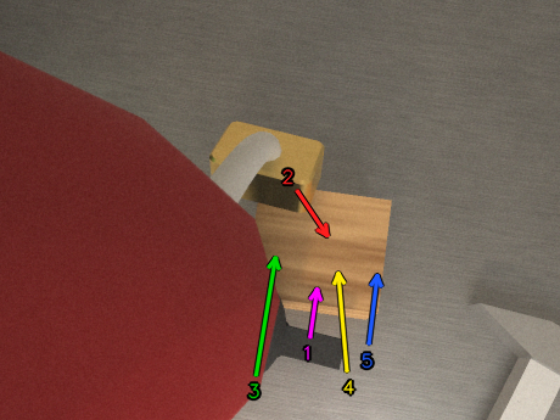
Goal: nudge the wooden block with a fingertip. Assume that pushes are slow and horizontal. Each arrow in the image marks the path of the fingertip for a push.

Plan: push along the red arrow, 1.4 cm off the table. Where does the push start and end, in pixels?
From [297, 191] to [327, 235]

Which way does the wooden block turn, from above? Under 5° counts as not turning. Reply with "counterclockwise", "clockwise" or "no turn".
clockwise
